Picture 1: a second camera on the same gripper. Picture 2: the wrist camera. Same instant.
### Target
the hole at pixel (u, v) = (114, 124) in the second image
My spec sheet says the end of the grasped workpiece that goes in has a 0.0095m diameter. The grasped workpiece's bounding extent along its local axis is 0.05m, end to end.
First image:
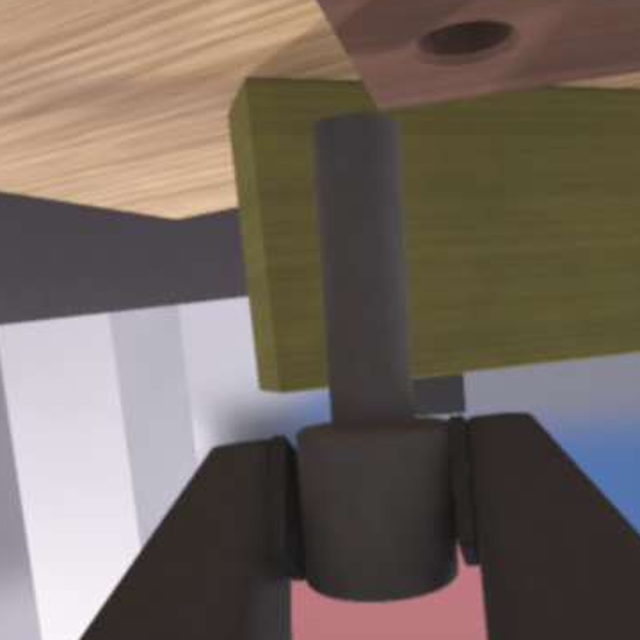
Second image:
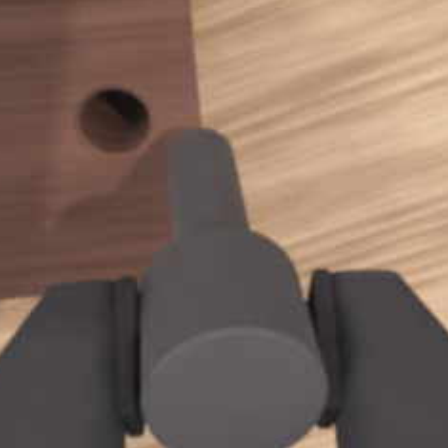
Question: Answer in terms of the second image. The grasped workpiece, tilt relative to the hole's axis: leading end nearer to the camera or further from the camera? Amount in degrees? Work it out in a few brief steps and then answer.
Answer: Leading end at (201, 158)
50 mm back along its center line: (235, 401)
If it were straight, that would be at (216, 401)
The difference has a component of 0.3 px nearer to the camera
At about 7.89 px/mm, that's 0.3 / 7.89 = 0.0 mm
Its back end leans asin(0.0 / 50) = 0° that way
So: 0°
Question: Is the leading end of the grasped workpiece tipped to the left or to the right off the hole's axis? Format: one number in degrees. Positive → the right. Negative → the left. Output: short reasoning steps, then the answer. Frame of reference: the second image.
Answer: Leading end at (201, 158)
50 mm back along its center line: (235, 401)
If it were straight, that would be at (216, 401)
The difference has a component of 19.5 px to the right
At about 10.66 px/mm, that's 19.5 / 10.66 = 1.8 mm
Its back end leans asin(1.8 / 50) = 2° that way, so its leading end points to the left
So: -2
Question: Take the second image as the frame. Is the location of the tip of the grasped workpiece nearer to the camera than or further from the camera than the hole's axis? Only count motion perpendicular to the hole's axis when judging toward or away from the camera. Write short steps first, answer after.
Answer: The second image: leading end at (201, 158), hole at (114, 124)
The first image: leading end at (354, 126), hole at (465, 44)
Let g be the gap along the axis, d the offset away from the second image's camera, and s the offset to the right in the second image
s ≈ 12.7 mm
In the second image it looks 2.7 mm out along the axis: 0.42 g + 0.9 d - 0.11 s = 2.7
In the first image it looks 6.3 mm out along the axis: 0.94 g - 0.33 d - 0.04 s = 6.3
Solving: g = 7.6 mm, d = 1.0 mm
So: further
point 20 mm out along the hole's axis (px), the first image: (480, 232)
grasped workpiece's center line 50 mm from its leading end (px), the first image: (382, 575)
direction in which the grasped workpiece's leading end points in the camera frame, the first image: [-0.06, -0.99, -0.11]
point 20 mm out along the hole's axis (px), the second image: (105, 190)
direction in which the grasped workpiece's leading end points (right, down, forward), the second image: [-0.11, -0.57, 0.81]
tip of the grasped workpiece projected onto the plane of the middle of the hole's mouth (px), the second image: (199, 135)
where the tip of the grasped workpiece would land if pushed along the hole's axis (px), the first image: (347, 53)
